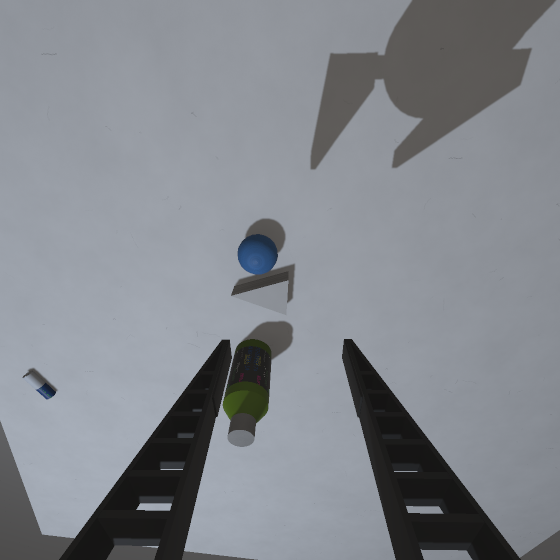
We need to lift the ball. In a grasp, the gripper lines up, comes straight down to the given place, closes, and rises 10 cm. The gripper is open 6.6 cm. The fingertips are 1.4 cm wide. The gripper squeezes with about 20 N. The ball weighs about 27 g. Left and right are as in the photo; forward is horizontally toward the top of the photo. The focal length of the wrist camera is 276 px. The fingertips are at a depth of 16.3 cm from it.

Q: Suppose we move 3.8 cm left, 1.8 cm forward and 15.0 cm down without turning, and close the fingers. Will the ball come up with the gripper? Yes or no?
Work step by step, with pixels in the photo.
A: Open fingertips: (218, 238) and (281, 237)
Their height above the table: 2.9 cm
Way in: clear.
The fingers overlap it by 1.0 cm from their tips.
They only catch its edge, so the first finger pushes it aside.
Answer: No
